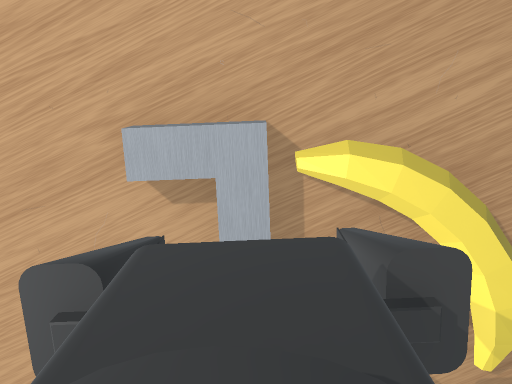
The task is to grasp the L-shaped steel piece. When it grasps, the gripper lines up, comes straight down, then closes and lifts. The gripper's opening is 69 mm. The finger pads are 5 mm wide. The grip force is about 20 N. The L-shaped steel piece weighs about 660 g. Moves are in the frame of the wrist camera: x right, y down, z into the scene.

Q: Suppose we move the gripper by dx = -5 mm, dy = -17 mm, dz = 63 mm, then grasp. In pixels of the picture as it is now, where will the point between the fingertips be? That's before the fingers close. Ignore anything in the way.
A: (243, 194)

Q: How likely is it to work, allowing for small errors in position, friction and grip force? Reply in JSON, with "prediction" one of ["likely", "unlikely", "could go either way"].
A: {"prediction": "likely"}
